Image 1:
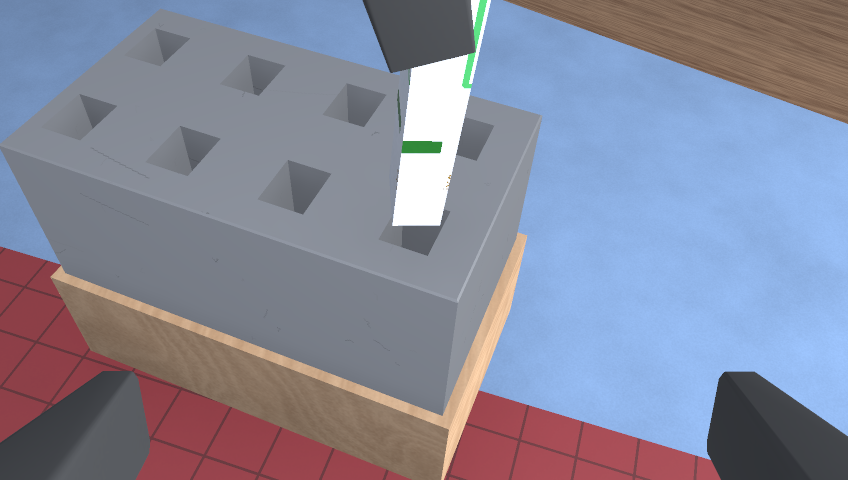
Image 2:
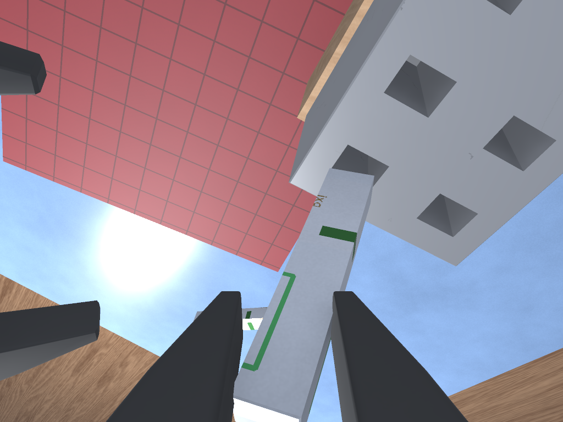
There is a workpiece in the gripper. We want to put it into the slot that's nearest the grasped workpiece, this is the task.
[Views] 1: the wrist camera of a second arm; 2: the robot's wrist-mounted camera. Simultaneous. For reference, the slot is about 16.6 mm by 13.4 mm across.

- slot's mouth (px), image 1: (415, 225)
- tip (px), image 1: (413, 201)
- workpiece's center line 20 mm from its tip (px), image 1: (422, 150)
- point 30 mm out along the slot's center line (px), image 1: (419, 136)
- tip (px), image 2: (350, 185)
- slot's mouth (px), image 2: (358, 169)
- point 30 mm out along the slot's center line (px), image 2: (355, 223)
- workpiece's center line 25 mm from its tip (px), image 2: (332, 234)
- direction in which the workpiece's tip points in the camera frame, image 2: [0.32, -0.62, 0.72]
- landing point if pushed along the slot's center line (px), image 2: (351, 167)
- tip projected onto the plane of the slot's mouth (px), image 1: (412, 232)
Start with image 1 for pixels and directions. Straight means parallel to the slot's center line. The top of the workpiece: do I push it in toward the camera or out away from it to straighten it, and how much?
Out away from the camera, 9 degrees
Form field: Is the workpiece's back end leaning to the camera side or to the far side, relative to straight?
The back end leans 9° to the camera side.
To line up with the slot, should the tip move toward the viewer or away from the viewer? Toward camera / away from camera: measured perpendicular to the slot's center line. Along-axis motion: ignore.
away
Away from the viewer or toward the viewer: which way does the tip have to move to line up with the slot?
away
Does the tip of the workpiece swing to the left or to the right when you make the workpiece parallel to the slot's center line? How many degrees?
right, 4°
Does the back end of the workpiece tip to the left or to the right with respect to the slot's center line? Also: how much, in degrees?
right, 4°
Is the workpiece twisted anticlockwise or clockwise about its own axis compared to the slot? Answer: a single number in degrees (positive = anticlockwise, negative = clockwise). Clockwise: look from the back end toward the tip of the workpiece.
27
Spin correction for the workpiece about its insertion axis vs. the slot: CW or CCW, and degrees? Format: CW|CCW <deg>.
CW 27
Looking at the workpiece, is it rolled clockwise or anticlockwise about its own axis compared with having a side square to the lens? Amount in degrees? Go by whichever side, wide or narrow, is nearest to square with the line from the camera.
anticlockwise, 12°
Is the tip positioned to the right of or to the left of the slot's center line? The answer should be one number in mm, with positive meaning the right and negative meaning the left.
-0.6
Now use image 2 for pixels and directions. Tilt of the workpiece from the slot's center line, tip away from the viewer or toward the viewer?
toward
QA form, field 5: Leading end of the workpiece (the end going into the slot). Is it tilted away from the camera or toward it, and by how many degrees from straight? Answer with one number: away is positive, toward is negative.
-2°
